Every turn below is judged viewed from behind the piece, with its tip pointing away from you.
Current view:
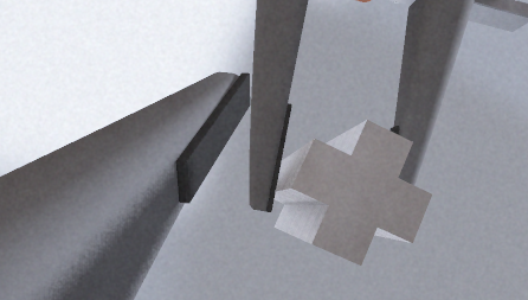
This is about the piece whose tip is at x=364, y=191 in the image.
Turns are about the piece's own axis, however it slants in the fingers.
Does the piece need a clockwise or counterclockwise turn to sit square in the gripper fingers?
clockwise
